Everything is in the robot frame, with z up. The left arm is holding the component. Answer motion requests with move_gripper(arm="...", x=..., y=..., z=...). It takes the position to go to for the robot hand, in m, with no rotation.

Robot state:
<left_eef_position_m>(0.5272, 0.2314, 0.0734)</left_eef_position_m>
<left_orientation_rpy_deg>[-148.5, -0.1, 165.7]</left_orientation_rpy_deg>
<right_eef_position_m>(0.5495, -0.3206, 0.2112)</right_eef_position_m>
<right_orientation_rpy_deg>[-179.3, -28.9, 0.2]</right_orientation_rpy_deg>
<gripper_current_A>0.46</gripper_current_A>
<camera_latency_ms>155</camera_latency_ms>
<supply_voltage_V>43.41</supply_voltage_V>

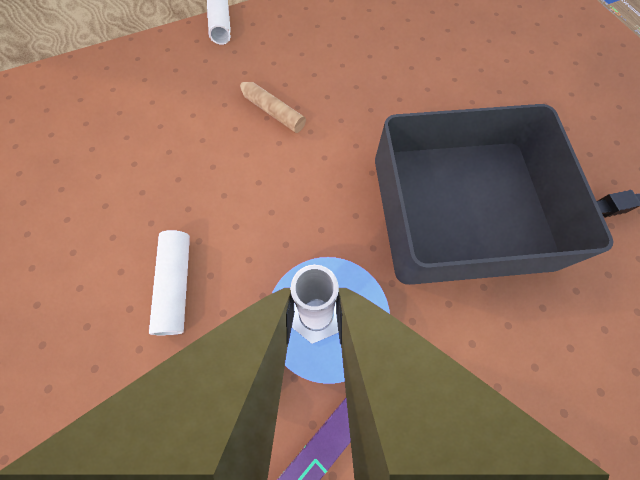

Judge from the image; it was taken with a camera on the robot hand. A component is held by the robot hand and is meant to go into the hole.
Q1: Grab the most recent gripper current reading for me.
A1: 0.46 A
